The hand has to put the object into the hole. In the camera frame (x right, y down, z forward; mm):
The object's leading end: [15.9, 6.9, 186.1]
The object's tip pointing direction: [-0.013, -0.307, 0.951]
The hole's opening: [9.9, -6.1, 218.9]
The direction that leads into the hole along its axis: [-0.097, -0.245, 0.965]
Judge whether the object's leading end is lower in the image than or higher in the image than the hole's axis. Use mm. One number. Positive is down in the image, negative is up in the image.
4.5
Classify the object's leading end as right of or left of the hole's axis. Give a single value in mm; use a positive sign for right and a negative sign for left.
2.5
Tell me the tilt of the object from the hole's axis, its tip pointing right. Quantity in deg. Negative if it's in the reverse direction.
5
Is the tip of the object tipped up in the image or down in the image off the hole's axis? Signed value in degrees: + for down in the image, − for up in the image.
-4
